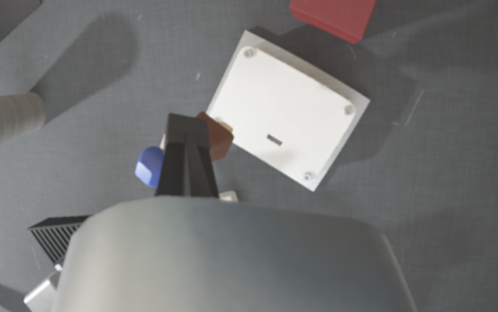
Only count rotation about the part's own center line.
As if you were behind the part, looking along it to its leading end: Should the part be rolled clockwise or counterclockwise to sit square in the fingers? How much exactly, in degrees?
counterclockwise, 6°

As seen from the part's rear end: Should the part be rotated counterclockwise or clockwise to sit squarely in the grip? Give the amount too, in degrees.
counterclockwise, 6°

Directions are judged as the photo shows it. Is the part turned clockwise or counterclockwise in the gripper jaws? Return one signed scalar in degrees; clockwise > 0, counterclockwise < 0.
+6
